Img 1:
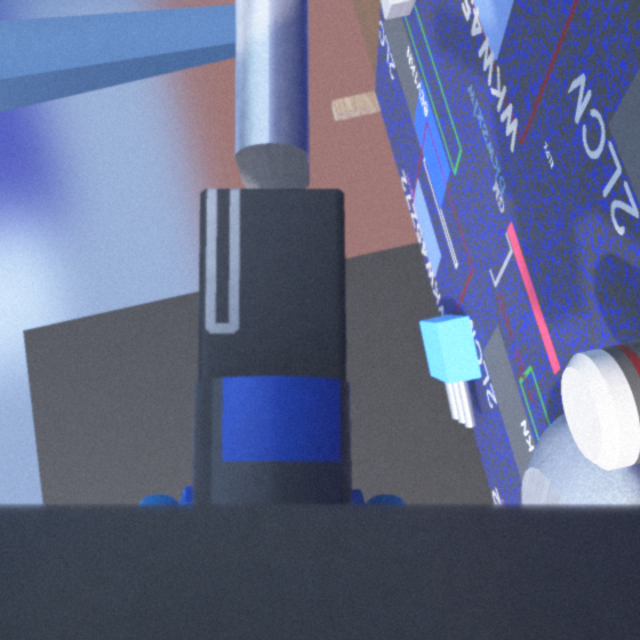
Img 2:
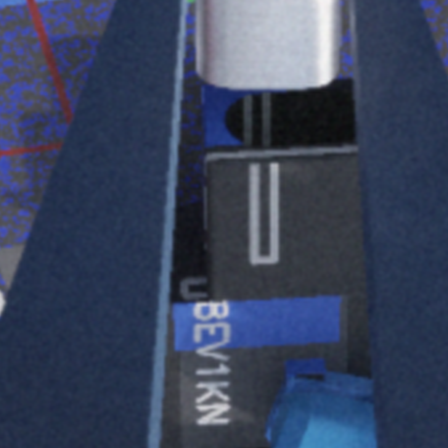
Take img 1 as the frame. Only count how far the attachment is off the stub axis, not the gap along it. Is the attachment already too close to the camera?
Yes
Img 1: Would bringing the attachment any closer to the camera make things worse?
Yes
